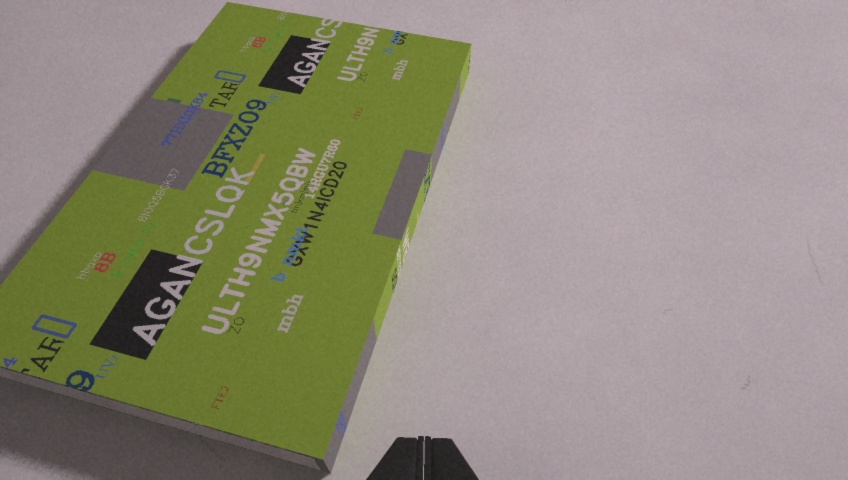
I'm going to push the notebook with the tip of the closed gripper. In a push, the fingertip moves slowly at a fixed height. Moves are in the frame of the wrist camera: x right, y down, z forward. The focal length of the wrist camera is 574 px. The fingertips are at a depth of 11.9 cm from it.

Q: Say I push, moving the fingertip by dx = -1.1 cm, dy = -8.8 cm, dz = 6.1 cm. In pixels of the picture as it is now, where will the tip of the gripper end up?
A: (387, 104)

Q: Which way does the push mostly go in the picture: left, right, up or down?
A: up

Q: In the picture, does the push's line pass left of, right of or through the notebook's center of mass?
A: Right of it

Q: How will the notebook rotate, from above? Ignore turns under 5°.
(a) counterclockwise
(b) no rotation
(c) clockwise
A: a
